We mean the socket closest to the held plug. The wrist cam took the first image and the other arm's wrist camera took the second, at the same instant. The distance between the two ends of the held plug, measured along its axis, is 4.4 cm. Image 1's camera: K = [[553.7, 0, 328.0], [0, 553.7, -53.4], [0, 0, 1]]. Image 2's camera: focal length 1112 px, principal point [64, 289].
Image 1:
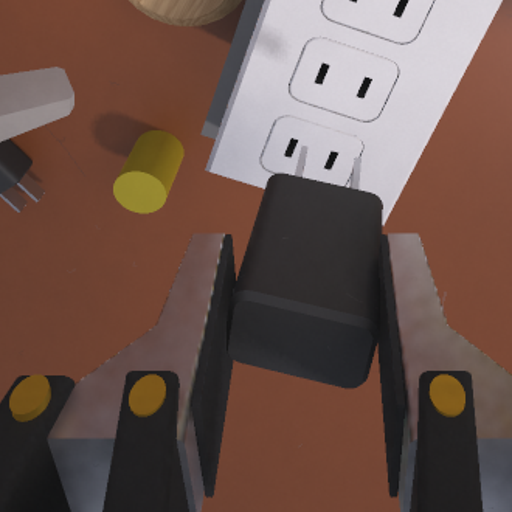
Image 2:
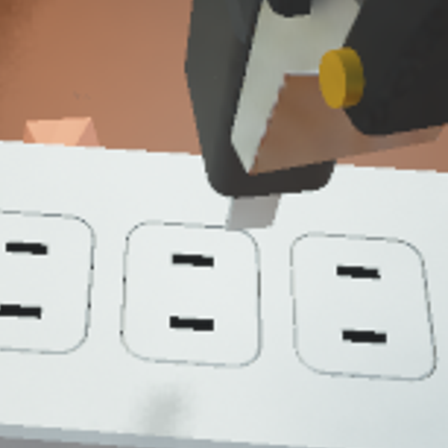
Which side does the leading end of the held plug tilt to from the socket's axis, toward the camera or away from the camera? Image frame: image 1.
away
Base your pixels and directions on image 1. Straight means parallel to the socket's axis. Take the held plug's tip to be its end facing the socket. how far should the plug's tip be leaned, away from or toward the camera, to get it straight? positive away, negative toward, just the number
-3°
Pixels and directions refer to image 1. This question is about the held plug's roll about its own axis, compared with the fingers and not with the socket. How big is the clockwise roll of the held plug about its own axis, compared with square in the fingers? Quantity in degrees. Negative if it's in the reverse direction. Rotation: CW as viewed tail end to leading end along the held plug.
10
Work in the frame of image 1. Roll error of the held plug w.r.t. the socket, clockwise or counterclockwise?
counterclockwise
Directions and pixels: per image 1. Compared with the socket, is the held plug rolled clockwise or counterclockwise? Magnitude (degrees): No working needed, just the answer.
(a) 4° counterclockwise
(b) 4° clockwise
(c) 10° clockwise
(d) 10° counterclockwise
d
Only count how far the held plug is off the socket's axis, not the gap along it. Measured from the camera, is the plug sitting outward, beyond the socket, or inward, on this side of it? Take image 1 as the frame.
Outward
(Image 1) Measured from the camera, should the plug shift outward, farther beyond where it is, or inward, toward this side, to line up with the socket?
Inward
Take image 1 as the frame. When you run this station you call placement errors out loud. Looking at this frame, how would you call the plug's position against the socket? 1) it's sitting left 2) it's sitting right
1
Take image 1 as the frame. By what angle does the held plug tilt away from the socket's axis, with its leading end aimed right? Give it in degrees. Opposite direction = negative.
4
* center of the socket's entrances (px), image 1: [343, 80]
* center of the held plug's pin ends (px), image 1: [329, 161]
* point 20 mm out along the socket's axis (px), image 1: [341, 127]
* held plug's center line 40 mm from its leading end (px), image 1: [302, 321]
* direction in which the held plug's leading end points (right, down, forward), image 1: [0.11, -0.30, 0.95]
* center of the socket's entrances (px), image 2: [191, 291]
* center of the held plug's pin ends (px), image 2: [240, 188]
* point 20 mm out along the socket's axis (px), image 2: [207, 216]
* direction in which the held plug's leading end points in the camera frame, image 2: [0.01, 0.49, 0.87]
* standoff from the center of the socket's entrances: 28.8 mm
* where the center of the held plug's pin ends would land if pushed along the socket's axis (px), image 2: [213, 301]
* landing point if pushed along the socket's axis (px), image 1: [333, 89]
